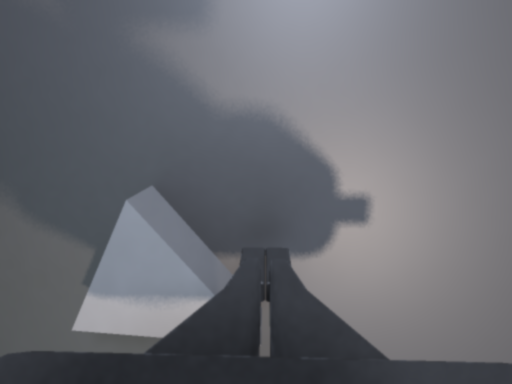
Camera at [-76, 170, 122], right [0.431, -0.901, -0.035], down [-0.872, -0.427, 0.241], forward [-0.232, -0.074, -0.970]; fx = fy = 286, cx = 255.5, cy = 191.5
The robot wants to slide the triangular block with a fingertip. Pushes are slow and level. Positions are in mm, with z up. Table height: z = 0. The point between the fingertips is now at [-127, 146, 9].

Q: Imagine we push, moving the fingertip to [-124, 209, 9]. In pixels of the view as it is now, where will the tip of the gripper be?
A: [131, 187]

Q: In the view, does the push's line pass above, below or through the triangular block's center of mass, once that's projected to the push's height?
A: Above it

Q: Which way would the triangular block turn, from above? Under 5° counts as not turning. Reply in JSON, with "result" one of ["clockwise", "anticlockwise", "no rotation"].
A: {"result": "anticlockwise"}
